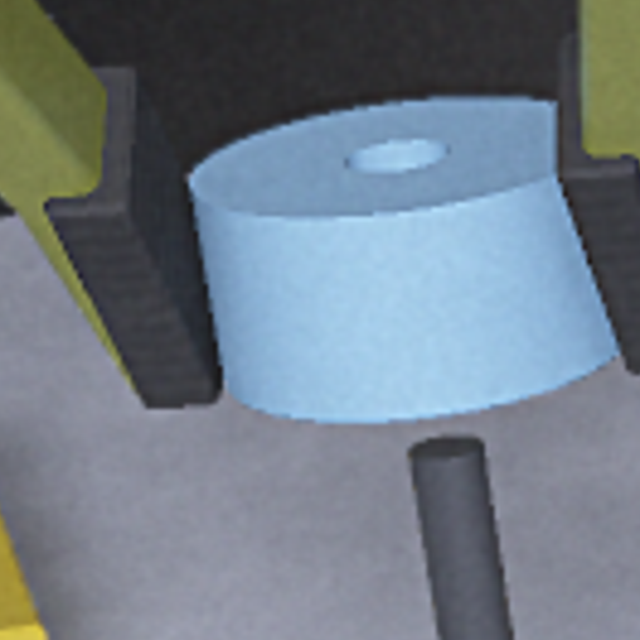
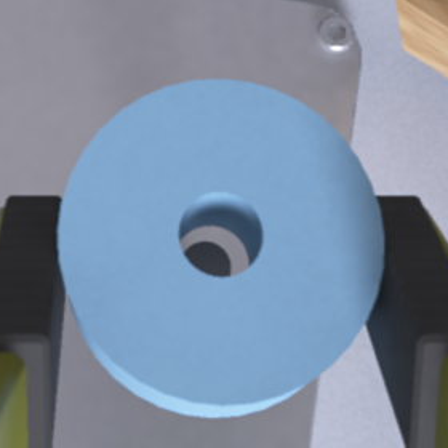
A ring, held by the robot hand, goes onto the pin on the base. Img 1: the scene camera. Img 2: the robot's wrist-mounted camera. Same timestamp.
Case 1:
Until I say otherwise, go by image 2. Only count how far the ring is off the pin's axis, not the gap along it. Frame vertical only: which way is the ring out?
Toward the bottom
